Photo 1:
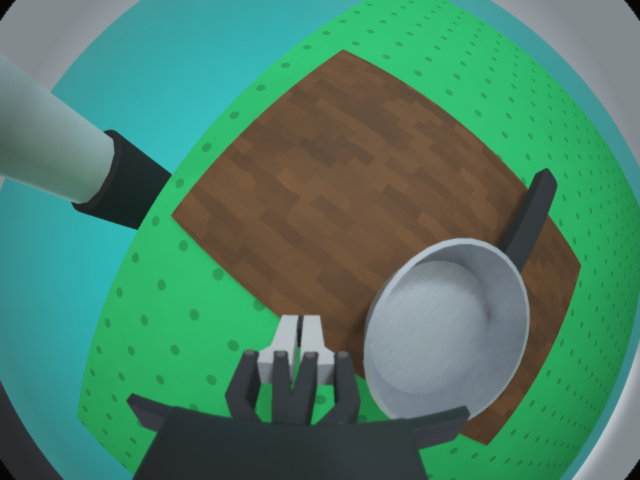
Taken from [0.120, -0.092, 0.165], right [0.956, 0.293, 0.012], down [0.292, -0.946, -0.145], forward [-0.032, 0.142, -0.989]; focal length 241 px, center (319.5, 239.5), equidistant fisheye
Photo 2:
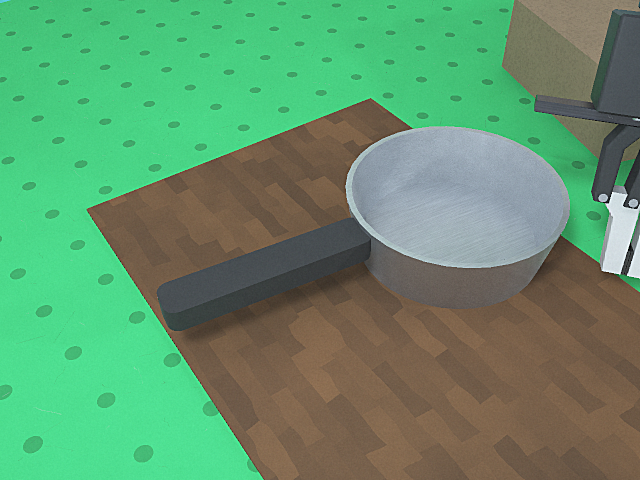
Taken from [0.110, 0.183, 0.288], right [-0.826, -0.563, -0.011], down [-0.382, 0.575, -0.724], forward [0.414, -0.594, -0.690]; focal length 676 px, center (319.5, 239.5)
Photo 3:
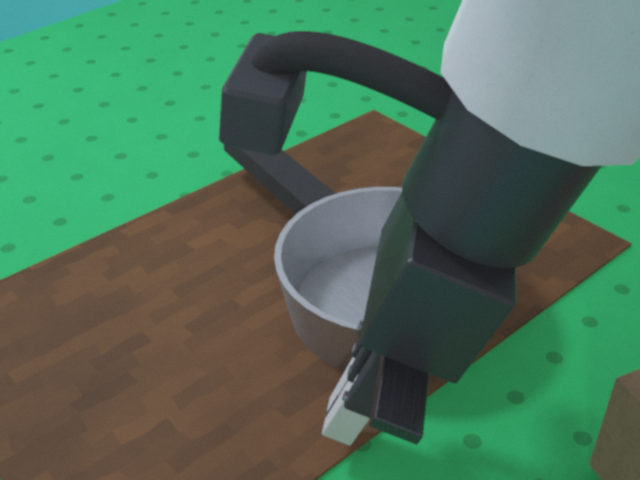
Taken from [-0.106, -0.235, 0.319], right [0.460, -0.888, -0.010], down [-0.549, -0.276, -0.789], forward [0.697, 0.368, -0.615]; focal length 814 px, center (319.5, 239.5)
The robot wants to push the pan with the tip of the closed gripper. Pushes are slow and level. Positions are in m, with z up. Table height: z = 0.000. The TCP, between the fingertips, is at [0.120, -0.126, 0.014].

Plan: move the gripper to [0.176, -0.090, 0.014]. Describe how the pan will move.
It slides, and turns clockwise by about 5° (seen from above).
